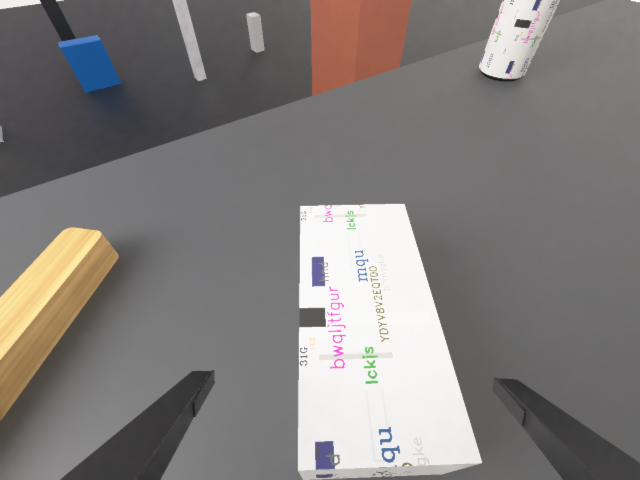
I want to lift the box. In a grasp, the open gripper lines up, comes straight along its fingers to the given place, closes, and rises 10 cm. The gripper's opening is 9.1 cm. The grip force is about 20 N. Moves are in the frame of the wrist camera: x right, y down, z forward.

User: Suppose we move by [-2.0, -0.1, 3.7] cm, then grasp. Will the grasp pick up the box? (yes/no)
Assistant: no
